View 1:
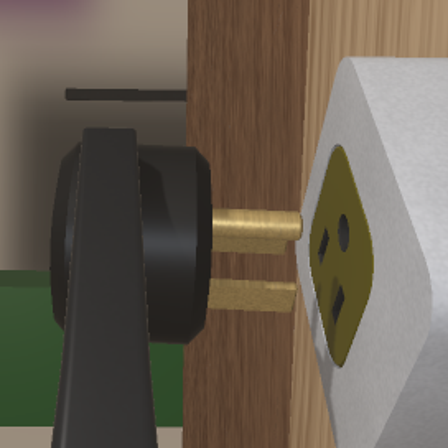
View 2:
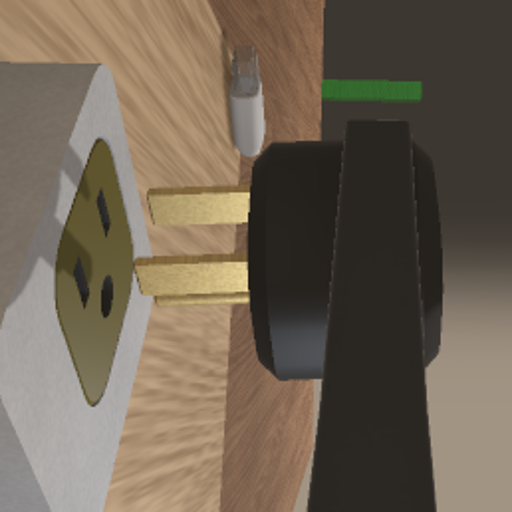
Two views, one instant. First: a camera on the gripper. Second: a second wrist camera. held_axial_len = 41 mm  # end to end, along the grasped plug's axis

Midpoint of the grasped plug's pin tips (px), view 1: (295, 249)
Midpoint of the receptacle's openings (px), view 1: (336, 255)
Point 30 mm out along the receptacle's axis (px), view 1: (160, 253)
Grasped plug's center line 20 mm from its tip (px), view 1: (178, 243)
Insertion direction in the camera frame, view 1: [1.00, 0.01, 0.01]
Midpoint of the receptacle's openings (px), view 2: (99, 270)
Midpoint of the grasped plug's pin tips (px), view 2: (149, 264)
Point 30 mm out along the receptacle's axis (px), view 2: (312, 274)
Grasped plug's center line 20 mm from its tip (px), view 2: (290, 259)
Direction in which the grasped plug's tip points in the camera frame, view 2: [-1.00, 0.03, -0.04]
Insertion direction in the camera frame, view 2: [-1.00, -0.02, -0.01]
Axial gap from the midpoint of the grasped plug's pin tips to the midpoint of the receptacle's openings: 6.8 mm
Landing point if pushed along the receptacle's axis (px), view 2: (101, 263)
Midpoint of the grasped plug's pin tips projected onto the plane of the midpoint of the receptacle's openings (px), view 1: (335, 249)

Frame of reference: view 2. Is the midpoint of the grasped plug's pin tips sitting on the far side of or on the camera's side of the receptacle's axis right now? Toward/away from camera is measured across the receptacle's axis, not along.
Far side

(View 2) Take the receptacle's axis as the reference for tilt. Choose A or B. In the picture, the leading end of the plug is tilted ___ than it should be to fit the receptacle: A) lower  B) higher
A

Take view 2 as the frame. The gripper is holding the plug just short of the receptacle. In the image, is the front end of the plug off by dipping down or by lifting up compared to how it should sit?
down

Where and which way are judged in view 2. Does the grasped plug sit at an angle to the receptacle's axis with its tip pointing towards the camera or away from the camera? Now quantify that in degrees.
1° towards

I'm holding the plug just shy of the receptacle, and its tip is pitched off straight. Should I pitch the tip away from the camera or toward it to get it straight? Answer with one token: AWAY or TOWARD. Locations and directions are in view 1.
AWAY
